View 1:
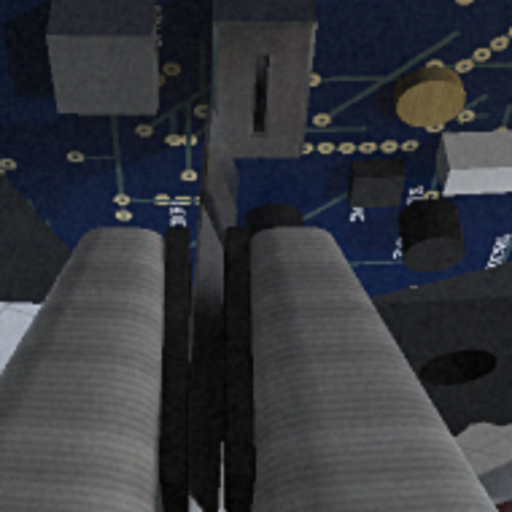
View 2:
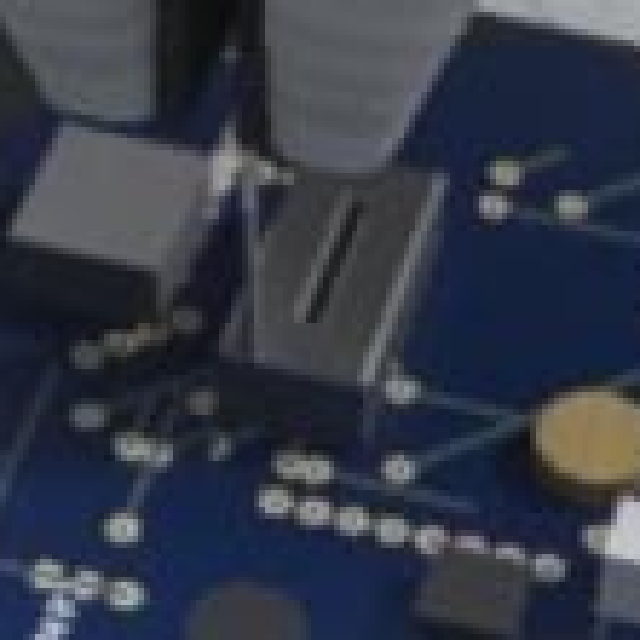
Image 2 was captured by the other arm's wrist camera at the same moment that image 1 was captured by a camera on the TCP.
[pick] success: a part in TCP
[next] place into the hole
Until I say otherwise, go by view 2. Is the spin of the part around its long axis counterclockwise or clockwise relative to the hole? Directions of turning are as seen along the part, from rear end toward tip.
counterclockwise

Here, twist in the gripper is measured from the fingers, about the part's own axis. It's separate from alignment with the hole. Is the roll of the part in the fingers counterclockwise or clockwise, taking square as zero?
counterclockwise

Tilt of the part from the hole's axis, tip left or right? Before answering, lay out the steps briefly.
Tip at [252, 305]
10 mm back along its center line: [248, 153]
If it were straight, that would be at [258, 159]
The difference has a component of 10.5 px left
At about 20.87 px/mm, that's 10.5 / 20.87 = 0.5 mm
Its rear end leans asin(0.5 / 10) = 3° that way, so its tip points right
Answer: right

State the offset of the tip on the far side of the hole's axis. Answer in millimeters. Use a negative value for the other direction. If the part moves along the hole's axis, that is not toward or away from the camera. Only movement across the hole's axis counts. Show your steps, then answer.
View 2: tip at [252, 305], hole at [334, 257]
View 1: tip at [223, 140], hole at [261, 97]
Let g be the gap along the axis, d the offset away from view 2's camera, and s the offset to the right in view 2
s ≈ -4.0 mm
In view 2 it looks -2.6 mm out along the axis: 0.71 g + 0.71 d + 0.01 s = -2.6
In view 1 it looks 3.4 mm out along the axis: 0.74 g - 0.67 d - 0.11 s = 3.4
Solving: g = 0.4 mm, d = -4.0 mm
Answer: -4.0
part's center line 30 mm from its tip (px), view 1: [199, 484]
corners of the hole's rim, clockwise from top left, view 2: [349, 195], [367, 200], [319, 320], [300, 316]
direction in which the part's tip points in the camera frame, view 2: [0.02, 0.74, 0.67]
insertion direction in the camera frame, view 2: [-0.02, 0.71, 0.70]
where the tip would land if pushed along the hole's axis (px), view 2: [251, 310]
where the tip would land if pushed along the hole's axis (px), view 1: [223, 137]
